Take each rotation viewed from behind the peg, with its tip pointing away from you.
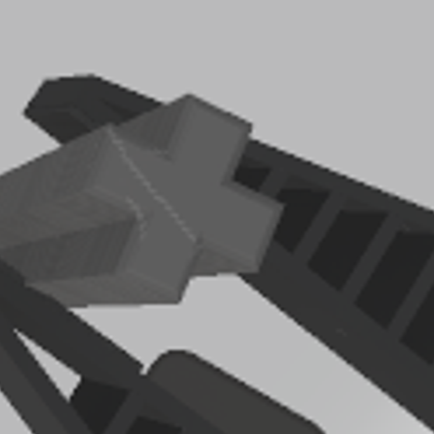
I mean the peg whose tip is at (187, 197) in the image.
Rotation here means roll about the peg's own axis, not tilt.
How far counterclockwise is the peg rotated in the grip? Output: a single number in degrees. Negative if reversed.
-10.7
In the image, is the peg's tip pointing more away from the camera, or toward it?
Toward
